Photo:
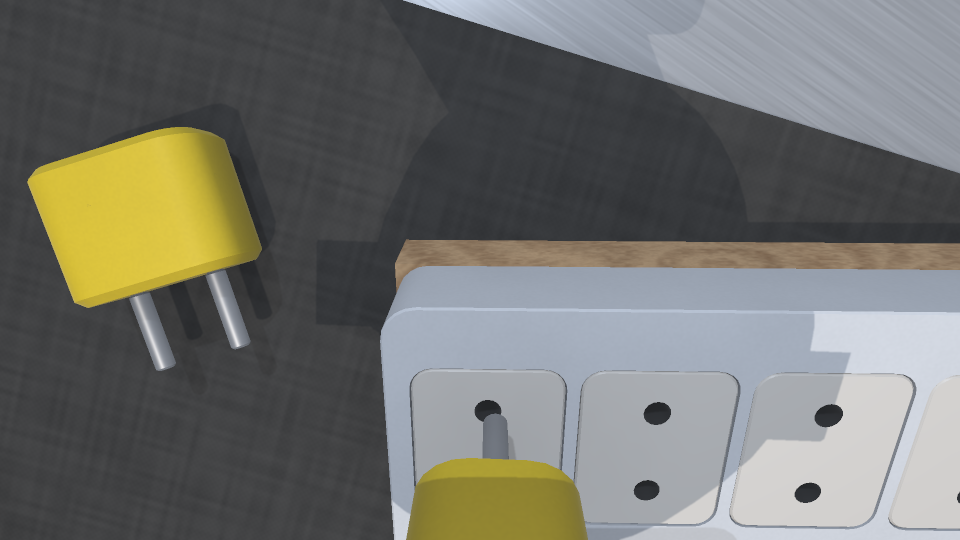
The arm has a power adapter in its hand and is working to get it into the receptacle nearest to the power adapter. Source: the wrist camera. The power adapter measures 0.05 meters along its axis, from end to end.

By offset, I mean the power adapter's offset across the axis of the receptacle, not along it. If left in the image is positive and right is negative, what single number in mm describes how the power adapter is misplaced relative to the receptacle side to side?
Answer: -1.1 mm

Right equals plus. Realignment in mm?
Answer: -1.1 mm

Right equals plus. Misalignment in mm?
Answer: 1.1 mm

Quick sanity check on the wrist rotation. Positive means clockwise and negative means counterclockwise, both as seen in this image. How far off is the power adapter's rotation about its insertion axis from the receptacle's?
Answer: 2°

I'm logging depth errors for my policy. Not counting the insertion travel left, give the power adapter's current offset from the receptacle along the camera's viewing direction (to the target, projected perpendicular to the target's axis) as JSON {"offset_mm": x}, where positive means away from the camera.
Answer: {"offset_mm": -3.3}

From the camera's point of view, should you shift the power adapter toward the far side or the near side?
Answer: The far side

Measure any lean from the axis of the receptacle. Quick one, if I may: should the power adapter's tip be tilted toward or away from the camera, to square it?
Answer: Away

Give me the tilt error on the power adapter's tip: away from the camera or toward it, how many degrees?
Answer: Toward the camera, 2°

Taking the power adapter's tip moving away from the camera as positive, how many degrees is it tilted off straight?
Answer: -2°
